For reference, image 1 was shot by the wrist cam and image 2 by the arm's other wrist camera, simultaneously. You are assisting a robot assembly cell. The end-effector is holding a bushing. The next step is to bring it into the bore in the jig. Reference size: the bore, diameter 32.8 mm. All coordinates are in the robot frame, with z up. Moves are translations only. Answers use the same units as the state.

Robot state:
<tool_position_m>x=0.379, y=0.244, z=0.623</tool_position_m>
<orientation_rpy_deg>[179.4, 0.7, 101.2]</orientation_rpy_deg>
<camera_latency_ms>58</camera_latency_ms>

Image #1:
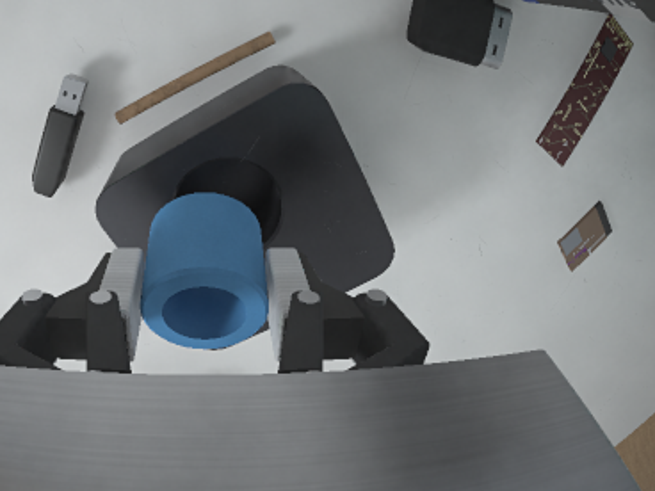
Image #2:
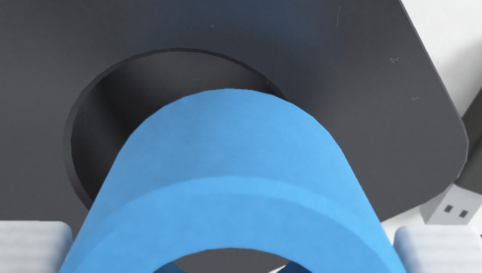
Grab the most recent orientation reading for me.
[179.4, 0.7, 101.2]
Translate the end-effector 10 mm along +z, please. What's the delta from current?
x=0.000, y=0.000, z=0.010
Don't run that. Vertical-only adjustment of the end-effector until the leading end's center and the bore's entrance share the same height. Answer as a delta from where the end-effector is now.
x=0.000, y=0.000, z=-0.013
